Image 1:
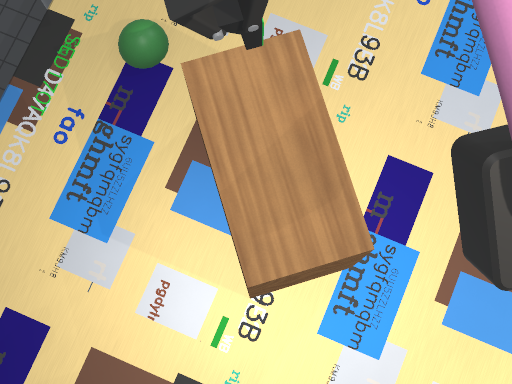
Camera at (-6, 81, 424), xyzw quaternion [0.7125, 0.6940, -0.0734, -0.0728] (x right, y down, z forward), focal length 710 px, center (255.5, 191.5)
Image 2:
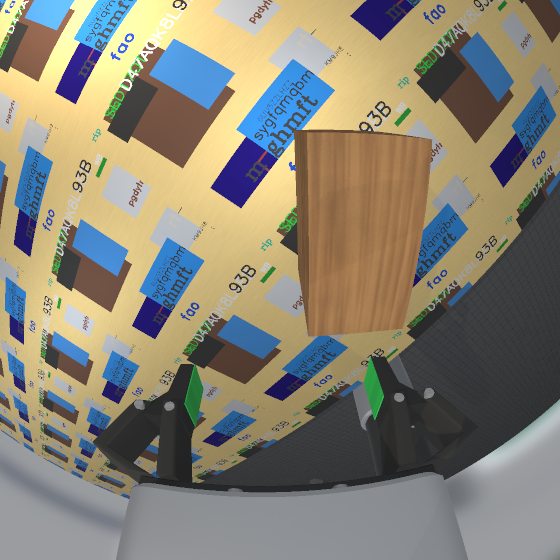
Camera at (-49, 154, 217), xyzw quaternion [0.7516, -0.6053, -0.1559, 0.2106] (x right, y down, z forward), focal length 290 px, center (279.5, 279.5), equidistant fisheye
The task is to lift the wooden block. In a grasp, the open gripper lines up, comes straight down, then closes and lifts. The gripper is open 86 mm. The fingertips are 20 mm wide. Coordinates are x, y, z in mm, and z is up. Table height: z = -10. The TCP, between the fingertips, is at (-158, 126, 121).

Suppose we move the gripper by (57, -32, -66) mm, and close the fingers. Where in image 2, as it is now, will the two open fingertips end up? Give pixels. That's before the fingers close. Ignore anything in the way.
(281, 237) and (413, 235)

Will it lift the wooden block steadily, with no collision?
Yes.

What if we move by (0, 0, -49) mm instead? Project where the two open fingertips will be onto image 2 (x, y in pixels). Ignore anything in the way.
(214, 318) and (347, 313)

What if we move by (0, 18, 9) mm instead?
(161, 383) and (337, 381)

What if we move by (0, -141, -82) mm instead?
(393, 320) and (473, 312)

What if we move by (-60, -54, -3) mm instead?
(277, 438) and (396, 426)
